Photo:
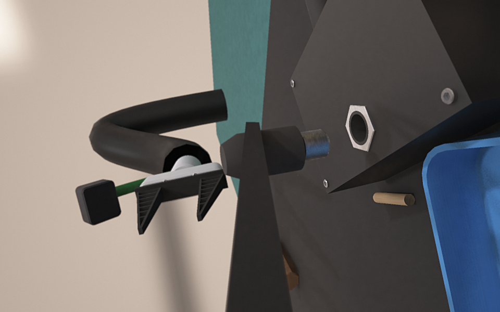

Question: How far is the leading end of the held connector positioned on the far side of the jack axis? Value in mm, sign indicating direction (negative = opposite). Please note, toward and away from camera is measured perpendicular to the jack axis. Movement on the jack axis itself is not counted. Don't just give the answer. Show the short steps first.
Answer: Tip at (325, 143), jack at (358, 128)
Gap along the axis ≈ 19.0 mm
Pushed straight in, it lands at (364, 135)
Its miss has a component of 4.6 px toward the camera
Scale that way ≈ 1.19 px/mm
Offset = 4.6 / 1.19 = 3.9 mm
=> -3.9

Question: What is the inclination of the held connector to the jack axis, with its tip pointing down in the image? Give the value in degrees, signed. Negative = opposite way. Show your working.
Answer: Tip at (325, 143)
30 mm back along its center line: (259, 153)
If it were straight, that would be at (259, 156)
The difference has a component of 2.7 px up in the image
At about 2.41 px/mm, that's 2.7 / 2.41 = 1.1 mm
Its rear end leans asin(1.1 / 30) = 2° that way, so its tip points down in the image
=> 2

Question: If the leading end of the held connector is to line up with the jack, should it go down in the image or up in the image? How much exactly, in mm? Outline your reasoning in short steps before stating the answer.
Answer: Tip at (325, 143), jack at (358, 128)
Gap along the axis ≈ 19.0 mm
Pushed straight in, it lands at (364, 135)
Its miss has a component of 8.0 px down in the image
Scale that way ≈ 2.21 px/mm
Offset = 8.0 / 2.21 = 3.6 mm
=> up, 3.6 mm
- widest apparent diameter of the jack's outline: 28 px
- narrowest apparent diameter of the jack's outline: 15 px
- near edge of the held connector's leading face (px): (330, 142)
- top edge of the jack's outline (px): (355, 114)
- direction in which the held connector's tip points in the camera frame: [0.96, -0.16, 0.24]
